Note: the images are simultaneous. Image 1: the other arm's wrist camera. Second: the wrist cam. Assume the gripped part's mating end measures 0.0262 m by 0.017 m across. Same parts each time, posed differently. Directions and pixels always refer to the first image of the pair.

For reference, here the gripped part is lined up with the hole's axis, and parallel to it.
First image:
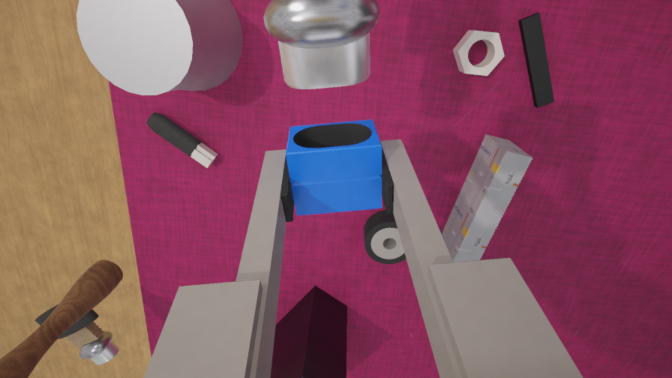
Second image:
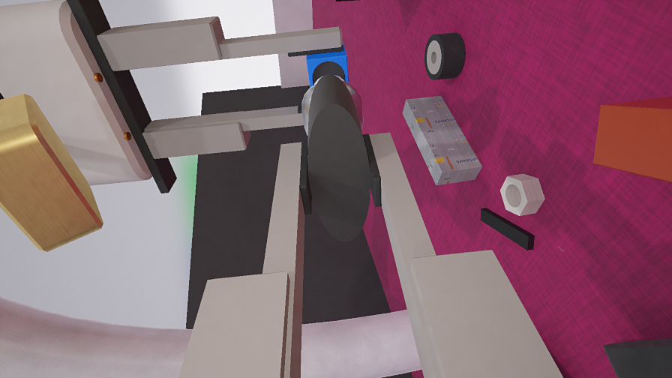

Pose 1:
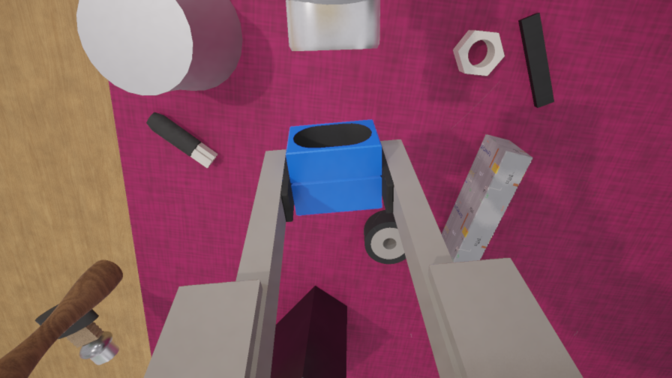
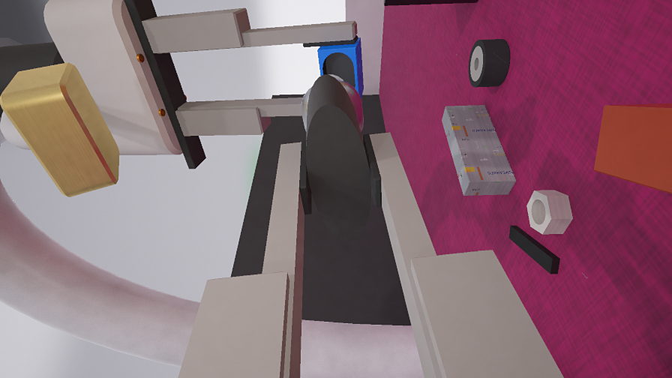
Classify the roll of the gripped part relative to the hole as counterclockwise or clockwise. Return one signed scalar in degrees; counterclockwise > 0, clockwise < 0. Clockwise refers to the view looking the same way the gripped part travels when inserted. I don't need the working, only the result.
2
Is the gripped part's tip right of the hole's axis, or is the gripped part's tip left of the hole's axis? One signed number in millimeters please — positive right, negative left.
3
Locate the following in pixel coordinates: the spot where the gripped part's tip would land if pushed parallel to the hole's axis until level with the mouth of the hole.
(340, 134)
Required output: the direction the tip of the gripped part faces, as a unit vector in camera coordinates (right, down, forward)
[0.03, 0.93, 0.38]
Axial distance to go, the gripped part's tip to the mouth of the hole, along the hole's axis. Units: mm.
27 mm

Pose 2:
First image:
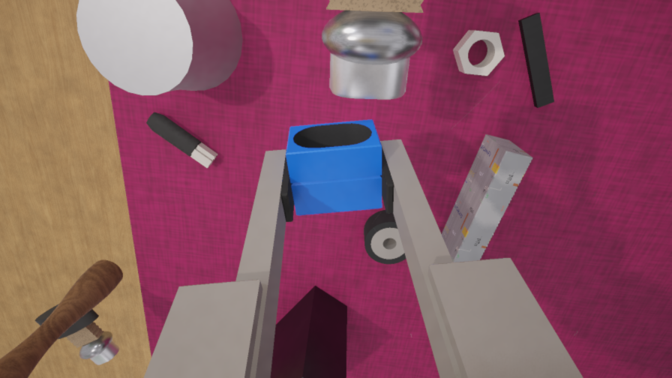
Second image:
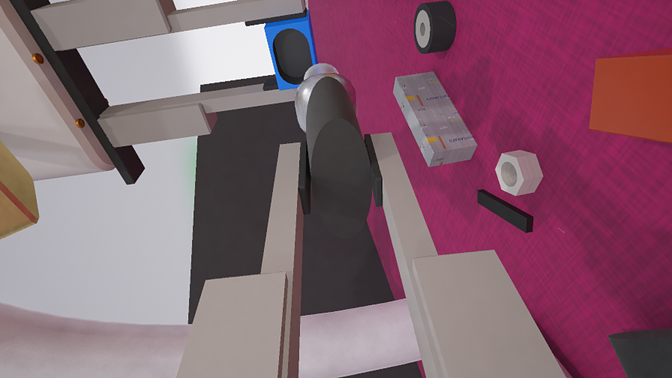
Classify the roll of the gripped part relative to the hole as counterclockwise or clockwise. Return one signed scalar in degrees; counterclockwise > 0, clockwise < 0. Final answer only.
-3
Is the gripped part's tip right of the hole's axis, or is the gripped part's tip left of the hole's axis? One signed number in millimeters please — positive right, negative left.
13
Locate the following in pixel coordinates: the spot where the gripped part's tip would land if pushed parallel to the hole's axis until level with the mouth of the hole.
(367, 117)
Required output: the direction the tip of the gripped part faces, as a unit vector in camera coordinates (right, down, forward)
[-0.03, 0.86, 0.51]
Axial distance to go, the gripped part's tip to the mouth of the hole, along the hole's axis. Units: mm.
9 mm

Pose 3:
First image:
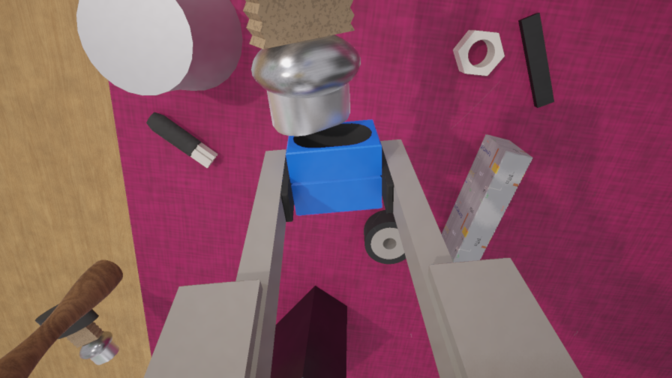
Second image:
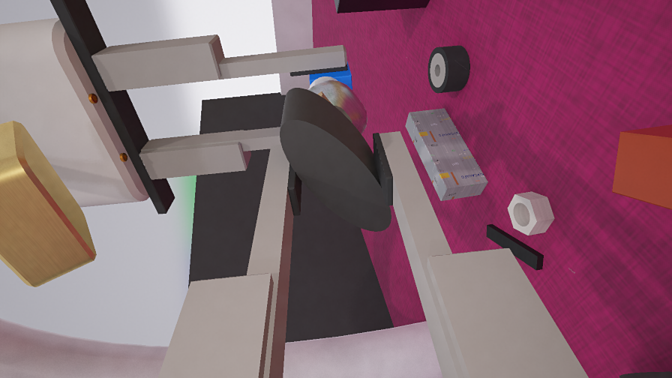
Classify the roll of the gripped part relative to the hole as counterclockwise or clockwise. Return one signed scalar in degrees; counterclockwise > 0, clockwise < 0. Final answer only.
32
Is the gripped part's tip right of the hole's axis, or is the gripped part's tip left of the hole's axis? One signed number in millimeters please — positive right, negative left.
-6
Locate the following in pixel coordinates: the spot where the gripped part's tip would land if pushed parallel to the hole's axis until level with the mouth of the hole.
(314, 137)
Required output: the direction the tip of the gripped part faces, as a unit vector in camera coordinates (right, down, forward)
[0.06, 0.82, 0.56]
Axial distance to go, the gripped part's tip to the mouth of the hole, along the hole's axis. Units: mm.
6 mm
